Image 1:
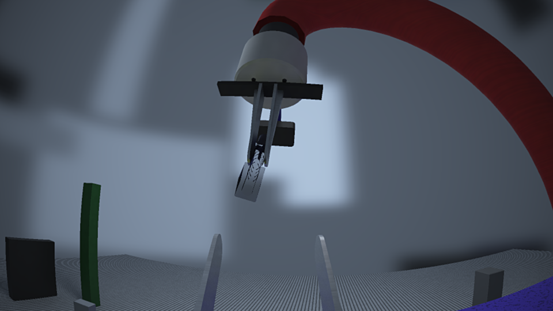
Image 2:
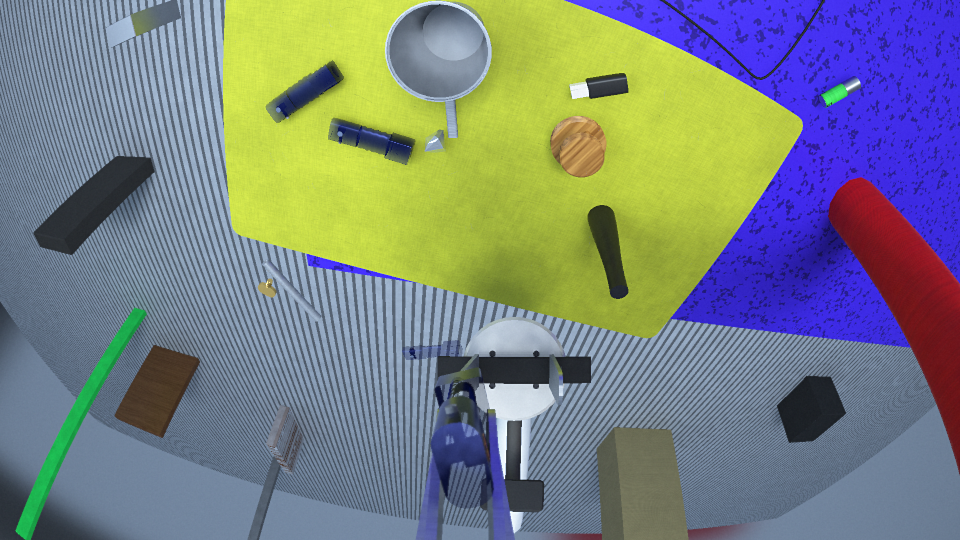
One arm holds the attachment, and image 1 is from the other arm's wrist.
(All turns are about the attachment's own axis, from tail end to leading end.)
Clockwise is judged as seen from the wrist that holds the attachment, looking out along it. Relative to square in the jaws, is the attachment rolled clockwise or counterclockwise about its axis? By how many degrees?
15 degrees counterclockwise

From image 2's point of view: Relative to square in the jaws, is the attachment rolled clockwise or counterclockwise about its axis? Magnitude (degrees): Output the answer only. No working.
15 degrees counterclockwise

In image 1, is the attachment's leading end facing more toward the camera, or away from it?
toward
